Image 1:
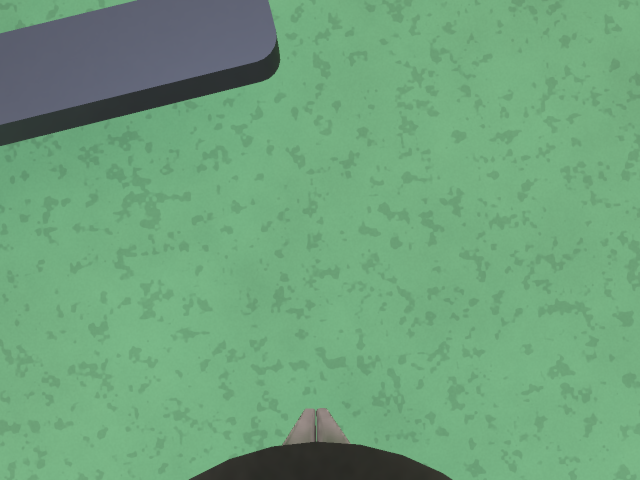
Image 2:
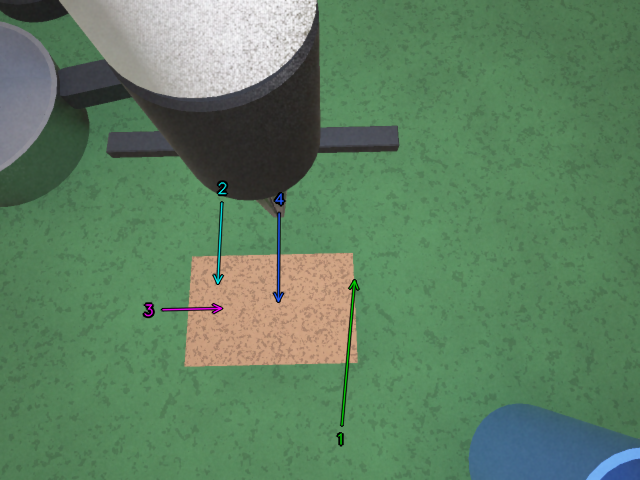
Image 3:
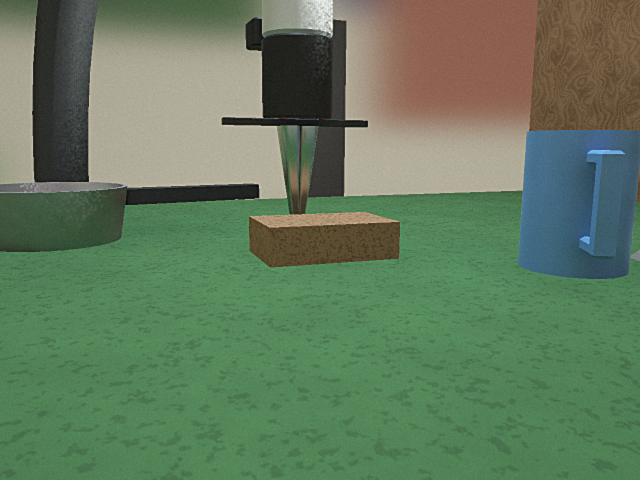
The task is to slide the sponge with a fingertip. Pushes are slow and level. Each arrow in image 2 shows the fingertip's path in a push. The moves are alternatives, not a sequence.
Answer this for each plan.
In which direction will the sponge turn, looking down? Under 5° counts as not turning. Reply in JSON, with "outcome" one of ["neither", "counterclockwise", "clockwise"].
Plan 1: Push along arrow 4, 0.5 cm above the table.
{"outcome": "neither"}
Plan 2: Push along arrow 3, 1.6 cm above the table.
{"outcome": "neither"}
